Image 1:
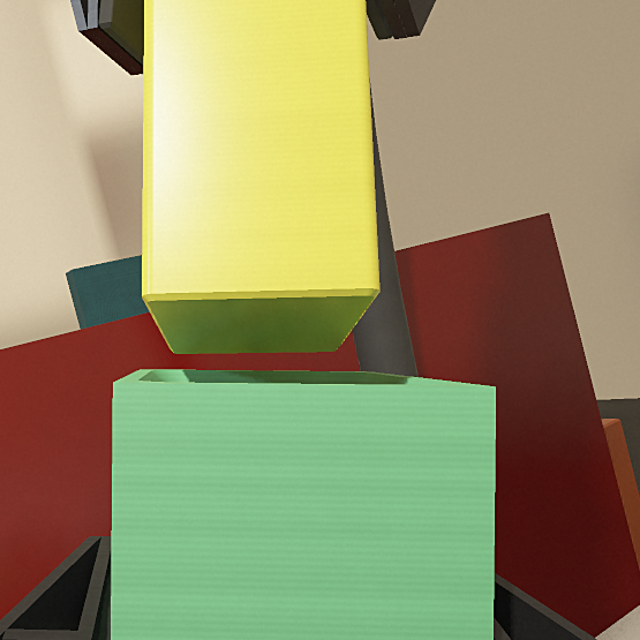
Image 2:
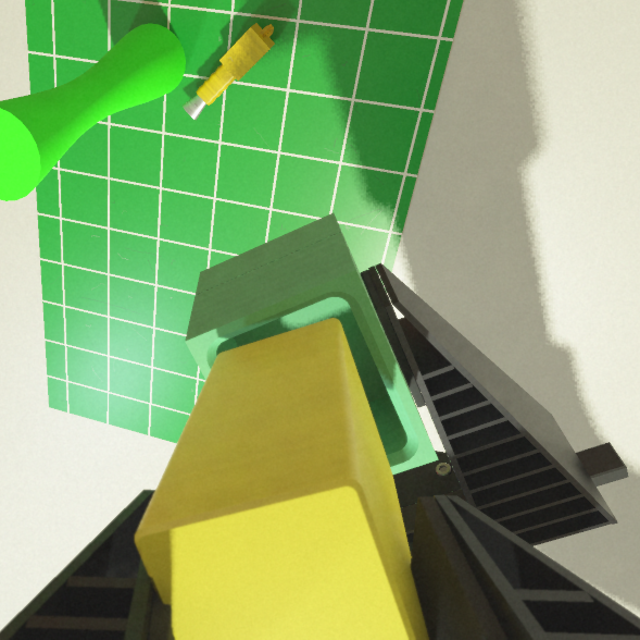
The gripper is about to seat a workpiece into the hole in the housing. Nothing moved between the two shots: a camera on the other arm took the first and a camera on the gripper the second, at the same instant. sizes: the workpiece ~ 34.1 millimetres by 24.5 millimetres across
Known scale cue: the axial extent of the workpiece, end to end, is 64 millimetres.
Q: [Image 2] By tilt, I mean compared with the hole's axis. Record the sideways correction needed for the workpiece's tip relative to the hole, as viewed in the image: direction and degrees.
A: Left, 3°
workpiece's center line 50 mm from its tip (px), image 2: [297, 569]

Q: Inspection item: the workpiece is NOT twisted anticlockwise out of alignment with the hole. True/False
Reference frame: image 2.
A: True

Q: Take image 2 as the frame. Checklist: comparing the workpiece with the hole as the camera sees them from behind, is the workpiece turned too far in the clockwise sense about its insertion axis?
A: Yes

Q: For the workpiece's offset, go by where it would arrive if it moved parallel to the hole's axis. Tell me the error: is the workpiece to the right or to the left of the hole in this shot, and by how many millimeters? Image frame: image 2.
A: To the left, 2.2 millimeters

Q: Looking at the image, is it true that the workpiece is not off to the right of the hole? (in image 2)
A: Yes
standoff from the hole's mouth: 5.6 mm
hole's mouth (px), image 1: [272, 375]
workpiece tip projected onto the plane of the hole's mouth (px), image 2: [302, 401]
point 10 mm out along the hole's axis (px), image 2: [317, 428]
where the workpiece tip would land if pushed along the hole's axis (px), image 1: [255, 375]
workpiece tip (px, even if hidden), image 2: [304, 416]
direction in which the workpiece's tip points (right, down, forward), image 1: [-0.01, 0.98, -0.17]
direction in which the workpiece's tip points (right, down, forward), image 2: [0.19, -0.25, 0.95]

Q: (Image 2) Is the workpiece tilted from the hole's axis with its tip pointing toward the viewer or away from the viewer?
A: away

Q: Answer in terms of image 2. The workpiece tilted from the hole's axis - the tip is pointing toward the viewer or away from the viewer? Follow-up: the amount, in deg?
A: away, 10°
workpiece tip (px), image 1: [255, 330]

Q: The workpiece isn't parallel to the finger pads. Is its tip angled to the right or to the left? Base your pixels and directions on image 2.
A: right
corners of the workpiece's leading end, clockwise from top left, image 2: [218, 355], [336, 319], [390, 476], [274, 505]
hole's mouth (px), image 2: [313, 401]

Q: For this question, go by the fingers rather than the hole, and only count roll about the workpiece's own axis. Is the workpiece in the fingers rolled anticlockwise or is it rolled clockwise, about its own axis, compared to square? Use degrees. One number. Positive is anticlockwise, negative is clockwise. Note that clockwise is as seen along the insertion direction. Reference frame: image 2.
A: 21
